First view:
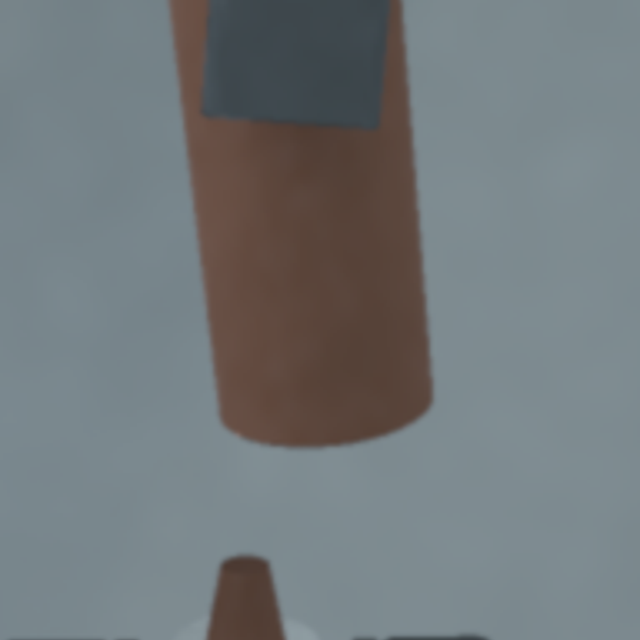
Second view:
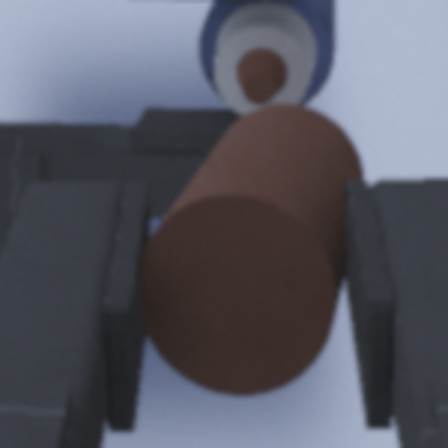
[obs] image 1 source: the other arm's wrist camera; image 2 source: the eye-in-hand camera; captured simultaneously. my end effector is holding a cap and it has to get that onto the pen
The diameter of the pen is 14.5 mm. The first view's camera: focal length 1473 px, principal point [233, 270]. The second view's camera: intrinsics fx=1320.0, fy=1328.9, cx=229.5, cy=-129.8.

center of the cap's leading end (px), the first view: [326, 406]
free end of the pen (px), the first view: [244, 564]
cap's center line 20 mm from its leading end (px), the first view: [303, 185]
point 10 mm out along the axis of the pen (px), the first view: [243, 454]
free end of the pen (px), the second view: [258, 89]
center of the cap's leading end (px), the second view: [288, 179]
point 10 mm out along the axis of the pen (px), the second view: [253, 113]
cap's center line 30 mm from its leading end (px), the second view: [251, 260]
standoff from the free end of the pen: 12.9 mm
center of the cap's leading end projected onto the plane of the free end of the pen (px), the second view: [291, 143]
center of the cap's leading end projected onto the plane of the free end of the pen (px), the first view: [326, 545]

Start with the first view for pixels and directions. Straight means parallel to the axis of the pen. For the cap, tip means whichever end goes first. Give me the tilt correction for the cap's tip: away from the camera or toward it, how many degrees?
Toward the camera, 5.1°

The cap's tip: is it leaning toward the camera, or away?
away

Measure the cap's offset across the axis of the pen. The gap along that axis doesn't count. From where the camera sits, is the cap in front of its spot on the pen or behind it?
behind

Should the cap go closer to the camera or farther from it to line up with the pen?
Closer

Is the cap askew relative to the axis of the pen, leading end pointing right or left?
right

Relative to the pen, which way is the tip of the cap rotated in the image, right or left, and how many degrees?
Right, 5.5 degrees

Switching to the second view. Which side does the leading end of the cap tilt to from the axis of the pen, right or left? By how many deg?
right, 5.7°

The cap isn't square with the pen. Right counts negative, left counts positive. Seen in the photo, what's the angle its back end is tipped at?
5.7°

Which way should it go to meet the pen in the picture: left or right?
Left

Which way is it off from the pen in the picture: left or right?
Right
